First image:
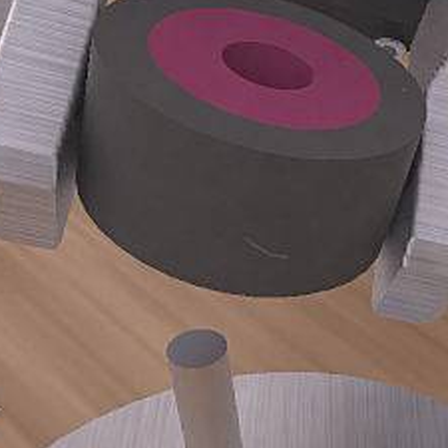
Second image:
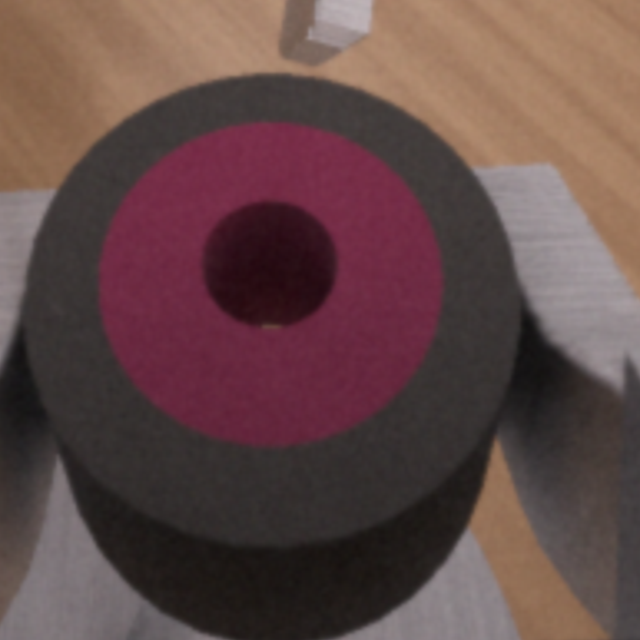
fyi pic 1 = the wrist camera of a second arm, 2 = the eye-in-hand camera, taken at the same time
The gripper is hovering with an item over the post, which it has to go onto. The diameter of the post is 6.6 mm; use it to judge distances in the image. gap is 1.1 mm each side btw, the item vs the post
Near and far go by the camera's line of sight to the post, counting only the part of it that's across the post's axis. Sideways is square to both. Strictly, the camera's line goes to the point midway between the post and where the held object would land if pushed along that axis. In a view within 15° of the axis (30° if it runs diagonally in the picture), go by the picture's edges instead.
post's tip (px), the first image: x=196, y=348
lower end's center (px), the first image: x=236, y=204
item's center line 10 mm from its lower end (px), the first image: x=255, y=122
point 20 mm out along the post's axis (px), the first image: x=169, y=194
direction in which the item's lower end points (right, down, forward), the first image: [-0.33, 0.74, 0.58]
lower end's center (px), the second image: x=274, y=384
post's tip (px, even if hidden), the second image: x=283, y=420
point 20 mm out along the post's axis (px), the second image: x=354, y=299
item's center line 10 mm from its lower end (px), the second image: x=271, y=313
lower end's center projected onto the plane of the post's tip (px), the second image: x=224, y=475
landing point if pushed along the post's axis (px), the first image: x=251, y=319
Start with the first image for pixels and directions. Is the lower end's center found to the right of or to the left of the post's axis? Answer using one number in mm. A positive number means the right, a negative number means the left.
6.3
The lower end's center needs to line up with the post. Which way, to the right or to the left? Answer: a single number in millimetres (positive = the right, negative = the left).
-6.3
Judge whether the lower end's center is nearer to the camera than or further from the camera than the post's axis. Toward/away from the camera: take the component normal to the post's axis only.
further
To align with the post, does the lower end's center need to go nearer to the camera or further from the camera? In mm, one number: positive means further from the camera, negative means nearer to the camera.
-3.7
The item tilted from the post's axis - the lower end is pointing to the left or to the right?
left
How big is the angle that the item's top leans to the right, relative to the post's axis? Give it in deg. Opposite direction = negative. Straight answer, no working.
16
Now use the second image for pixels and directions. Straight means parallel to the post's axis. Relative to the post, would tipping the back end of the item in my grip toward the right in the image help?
Yes
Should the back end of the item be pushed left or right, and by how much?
Right, 14°
